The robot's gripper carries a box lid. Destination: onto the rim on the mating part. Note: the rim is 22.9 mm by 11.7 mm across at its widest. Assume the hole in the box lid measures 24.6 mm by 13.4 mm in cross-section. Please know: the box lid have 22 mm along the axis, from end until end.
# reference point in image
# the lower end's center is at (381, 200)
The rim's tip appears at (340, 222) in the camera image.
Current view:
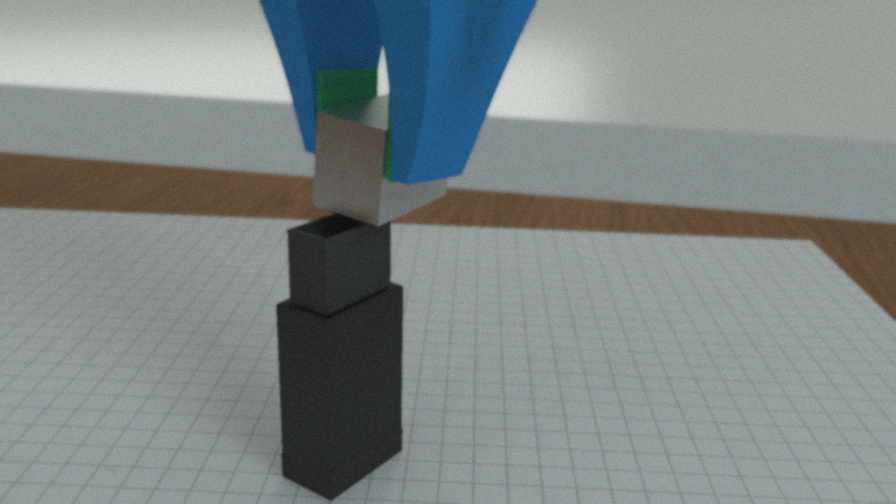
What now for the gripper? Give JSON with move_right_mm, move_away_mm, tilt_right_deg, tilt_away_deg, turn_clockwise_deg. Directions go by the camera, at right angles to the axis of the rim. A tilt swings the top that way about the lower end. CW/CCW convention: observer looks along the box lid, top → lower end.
{"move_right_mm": -9.7, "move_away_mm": -7.3, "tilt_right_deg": -4, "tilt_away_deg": 3, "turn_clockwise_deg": 5}
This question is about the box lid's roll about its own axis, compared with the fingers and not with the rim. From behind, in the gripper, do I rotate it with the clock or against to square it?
with
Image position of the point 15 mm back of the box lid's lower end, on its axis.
(386, 140)
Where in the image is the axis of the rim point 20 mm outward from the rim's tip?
(339, 138)
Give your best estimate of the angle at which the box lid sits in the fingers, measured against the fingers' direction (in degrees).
6°
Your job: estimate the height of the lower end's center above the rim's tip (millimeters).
3.1 mm
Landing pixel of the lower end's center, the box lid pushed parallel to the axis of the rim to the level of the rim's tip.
(381, 212)
